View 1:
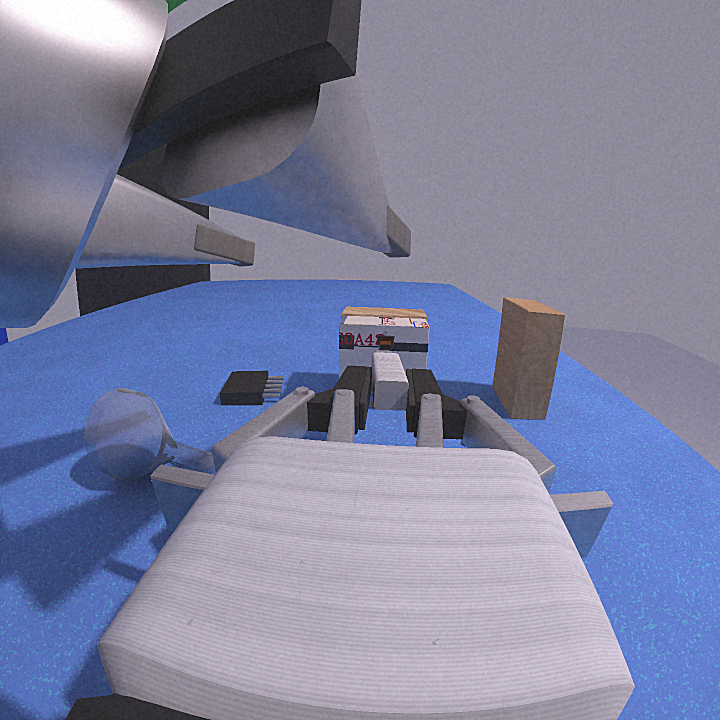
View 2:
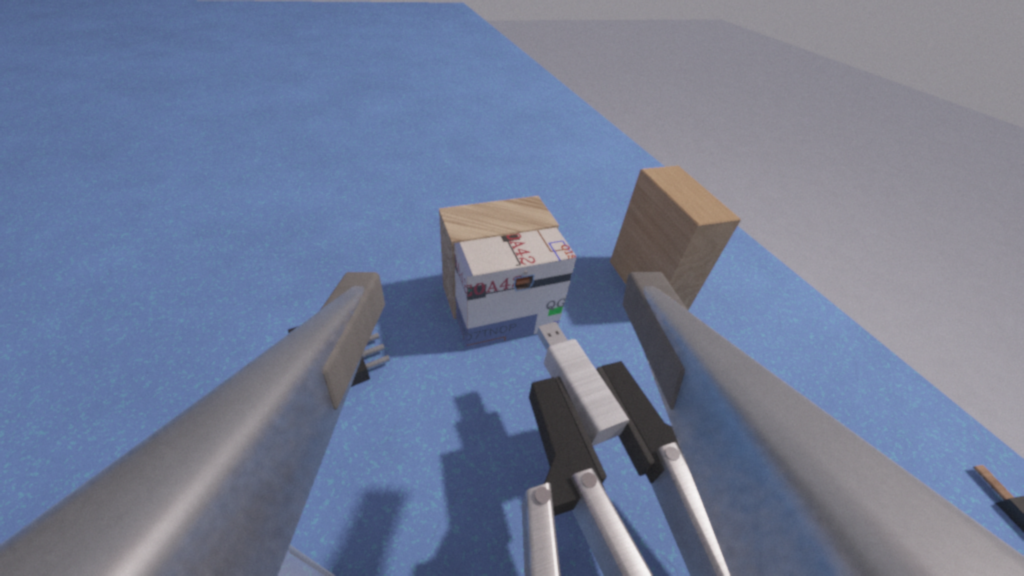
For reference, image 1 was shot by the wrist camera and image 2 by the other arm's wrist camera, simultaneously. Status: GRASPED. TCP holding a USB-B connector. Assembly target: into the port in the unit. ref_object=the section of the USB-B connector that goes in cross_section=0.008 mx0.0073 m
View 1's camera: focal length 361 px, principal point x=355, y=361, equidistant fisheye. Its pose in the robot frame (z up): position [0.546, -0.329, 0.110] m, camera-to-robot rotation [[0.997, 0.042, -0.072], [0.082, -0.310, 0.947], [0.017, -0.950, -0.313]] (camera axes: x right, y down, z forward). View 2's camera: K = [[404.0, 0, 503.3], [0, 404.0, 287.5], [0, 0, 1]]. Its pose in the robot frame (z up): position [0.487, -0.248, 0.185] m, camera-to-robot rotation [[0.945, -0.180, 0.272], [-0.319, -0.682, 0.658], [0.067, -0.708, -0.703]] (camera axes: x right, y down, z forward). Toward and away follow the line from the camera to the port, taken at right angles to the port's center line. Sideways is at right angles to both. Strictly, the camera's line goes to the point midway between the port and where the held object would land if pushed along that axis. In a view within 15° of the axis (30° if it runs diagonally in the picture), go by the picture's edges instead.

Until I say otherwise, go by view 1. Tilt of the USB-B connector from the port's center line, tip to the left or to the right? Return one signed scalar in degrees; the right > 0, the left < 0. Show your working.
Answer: Tip at x=383, y=357
30 mm back along its center line: x=387, y=378
If it were straight, that would be at x=382, y=378
The difference has a component of 5.2 px to the right
At about 2.33 px/mm, that's 5.2 / 2.33 = 2.2 mm
Its tail end leans asin(2.2 / 30) = 4° that way, so its tip points to the left
=> -4
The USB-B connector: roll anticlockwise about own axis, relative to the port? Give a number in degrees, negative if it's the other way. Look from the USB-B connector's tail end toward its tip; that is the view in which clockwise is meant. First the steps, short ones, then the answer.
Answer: Across its tip, its midline runs from x=375, y=356 to x=390, y=357
Matched to the port, that would run from x=375, y=357 to x=390, y=357
So it's rolled about 2° clockwise
=> -2
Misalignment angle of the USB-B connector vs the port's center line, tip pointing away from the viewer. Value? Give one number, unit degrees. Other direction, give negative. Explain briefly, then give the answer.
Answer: If it were straight, the USB-B connector would be seen about 17° from end-on
It's seen about 18° from end-on
Its tail end leans 18 - 17 = 1° away from the viewer, so its tip points toward the viewer
=> -1
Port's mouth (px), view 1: x=385, y=343
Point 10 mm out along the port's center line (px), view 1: x=385, y=347
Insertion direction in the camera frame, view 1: [0.08, -0.31, 0.95]
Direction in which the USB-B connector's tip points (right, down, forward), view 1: [0.01, -0.31, 0.95]
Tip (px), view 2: x=545, y=329
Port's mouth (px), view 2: x=523, y=283
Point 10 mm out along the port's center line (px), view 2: x=531, y=298
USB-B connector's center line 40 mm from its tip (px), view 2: x=596, y=411
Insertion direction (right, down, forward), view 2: [-0.32, -0.68, 0.66]
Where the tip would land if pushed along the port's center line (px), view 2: x=521, y=282
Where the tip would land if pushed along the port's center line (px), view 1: x=383, y=342
